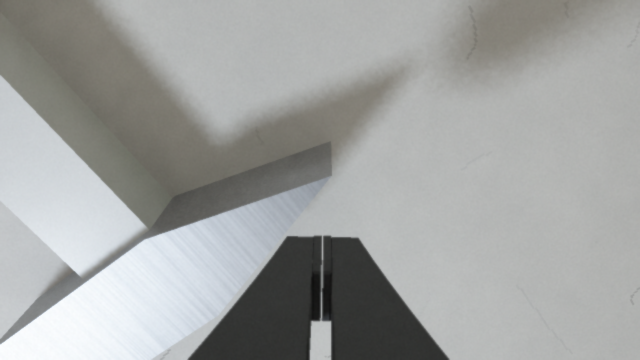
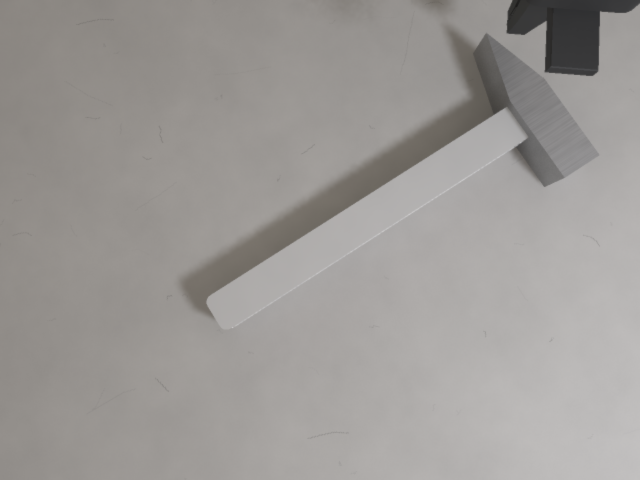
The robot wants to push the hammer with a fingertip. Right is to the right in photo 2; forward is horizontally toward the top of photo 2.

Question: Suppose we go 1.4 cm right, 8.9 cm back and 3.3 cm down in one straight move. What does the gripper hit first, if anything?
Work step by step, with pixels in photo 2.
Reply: Path of the gripper's tip: (515, 24) to (521, 172)
Height above the table: 4.4 cm to 1.1 cm
After 4.6 cm, a finger hits the hammer at (510, 96).
Answer: The hammer
